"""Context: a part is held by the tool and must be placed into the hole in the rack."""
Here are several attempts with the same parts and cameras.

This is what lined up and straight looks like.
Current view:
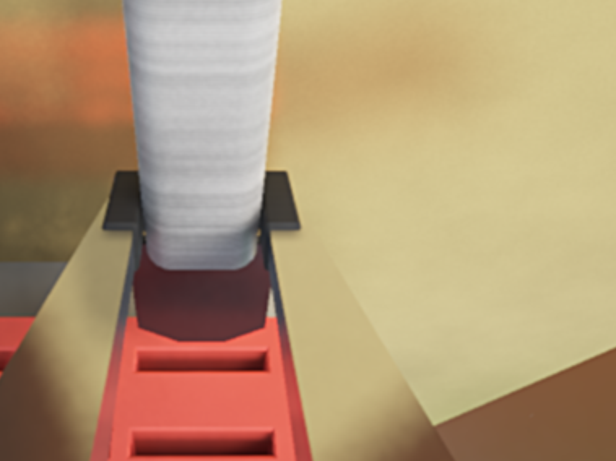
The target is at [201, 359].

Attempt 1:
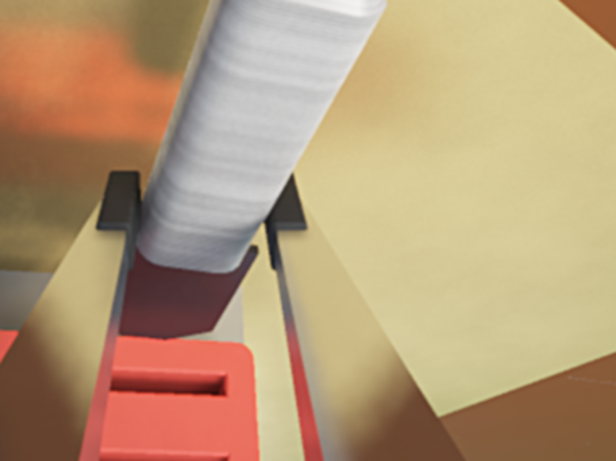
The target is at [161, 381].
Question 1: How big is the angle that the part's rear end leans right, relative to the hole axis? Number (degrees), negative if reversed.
8
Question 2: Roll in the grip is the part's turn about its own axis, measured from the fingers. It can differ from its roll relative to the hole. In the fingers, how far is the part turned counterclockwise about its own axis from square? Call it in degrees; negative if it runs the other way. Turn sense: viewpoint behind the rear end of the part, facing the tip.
0
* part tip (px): [143, 336]
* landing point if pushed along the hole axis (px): [140, 367]
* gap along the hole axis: 16.9 mm

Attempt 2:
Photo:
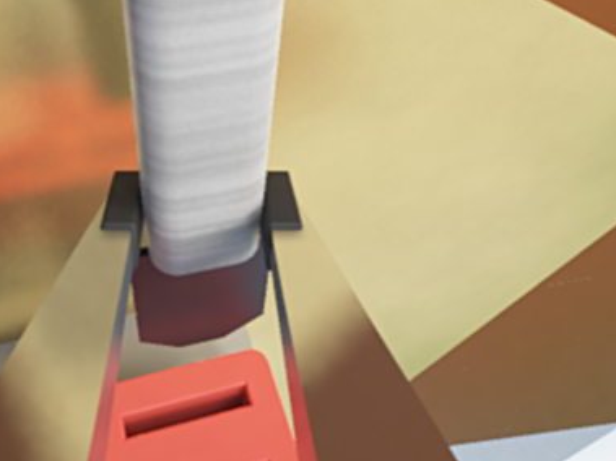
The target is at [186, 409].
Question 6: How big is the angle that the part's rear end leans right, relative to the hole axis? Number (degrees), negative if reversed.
0
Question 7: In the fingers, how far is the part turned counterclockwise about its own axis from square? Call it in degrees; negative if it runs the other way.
13
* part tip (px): [201, 340]
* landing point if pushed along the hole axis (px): [201, 382]
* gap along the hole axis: 22.1 mm

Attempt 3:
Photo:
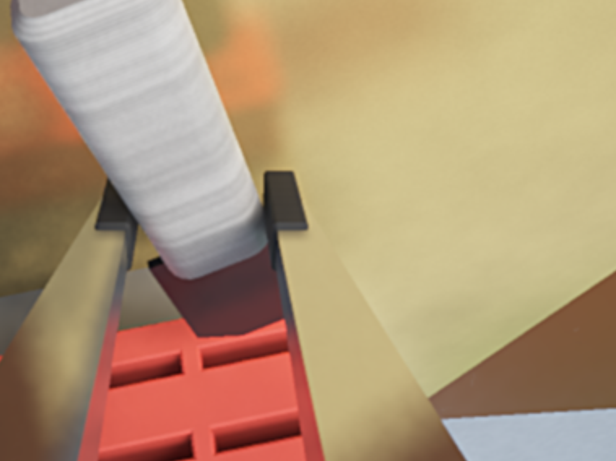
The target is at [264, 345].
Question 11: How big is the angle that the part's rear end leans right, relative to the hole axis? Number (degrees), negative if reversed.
-9
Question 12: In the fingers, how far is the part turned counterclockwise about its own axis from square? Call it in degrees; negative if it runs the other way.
15
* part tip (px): [262, 326]
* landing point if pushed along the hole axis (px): [265, 343]
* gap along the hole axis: 9.7 mm

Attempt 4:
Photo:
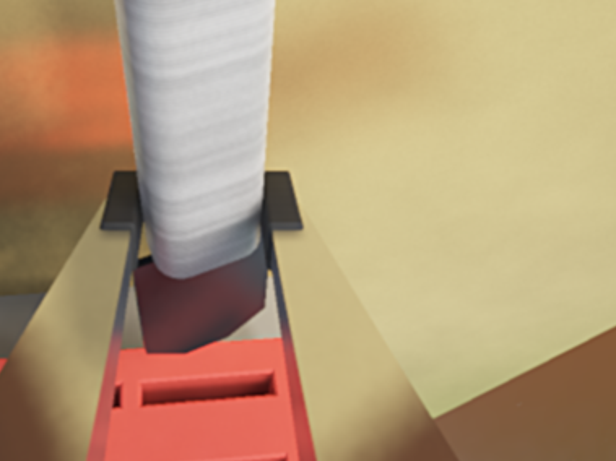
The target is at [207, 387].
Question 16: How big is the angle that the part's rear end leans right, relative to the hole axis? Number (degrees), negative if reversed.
-1
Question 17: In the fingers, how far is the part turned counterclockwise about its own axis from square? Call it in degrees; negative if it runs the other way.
22
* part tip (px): [206, 344]
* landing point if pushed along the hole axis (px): [206, 365]
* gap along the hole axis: 11.1 mm

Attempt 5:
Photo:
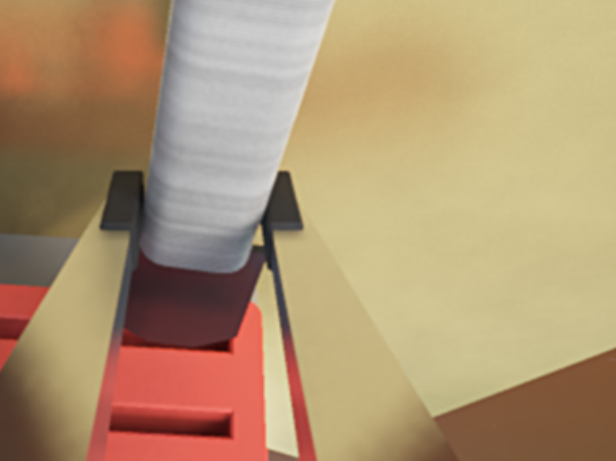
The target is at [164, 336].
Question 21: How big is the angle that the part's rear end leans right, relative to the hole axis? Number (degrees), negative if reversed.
4
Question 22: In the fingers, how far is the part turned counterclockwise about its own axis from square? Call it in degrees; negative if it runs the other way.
-4
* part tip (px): [170, 342]
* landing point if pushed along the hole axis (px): [170, 347]
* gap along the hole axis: 2.6 mm

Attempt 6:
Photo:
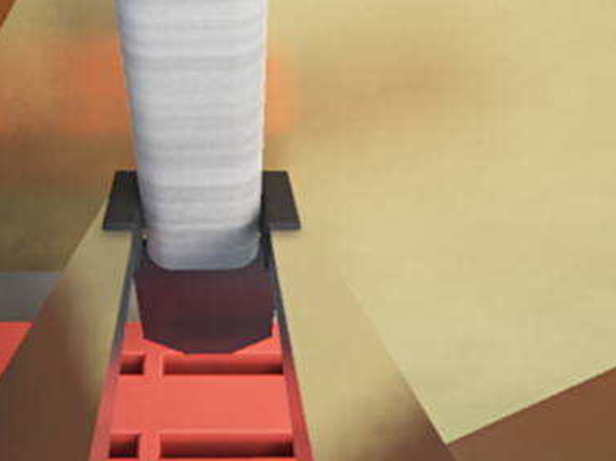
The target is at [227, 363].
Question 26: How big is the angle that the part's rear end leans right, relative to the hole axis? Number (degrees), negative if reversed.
-2
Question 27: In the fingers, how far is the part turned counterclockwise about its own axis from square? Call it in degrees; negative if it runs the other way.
0
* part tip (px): [208, 352]
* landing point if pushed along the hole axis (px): [208, 378]
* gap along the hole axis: 12.7 mm

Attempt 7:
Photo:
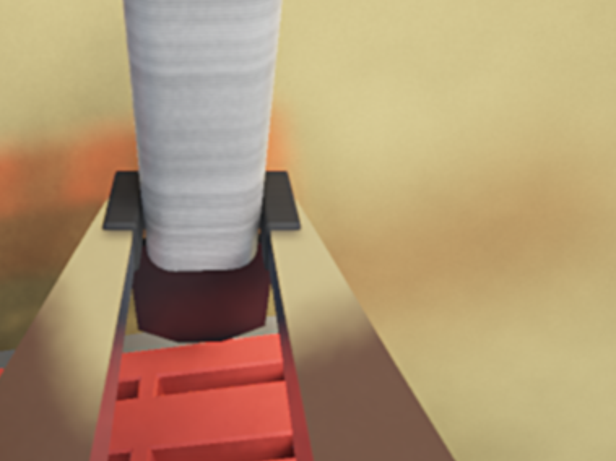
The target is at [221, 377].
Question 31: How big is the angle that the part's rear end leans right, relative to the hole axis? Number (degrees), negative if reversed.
8
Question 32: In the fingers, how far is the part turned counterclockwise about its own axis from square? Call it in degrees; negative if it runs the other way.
2
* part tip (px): [201, 340]
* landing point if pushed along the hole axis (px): [212, 375]
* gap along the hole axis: 11.8 mm
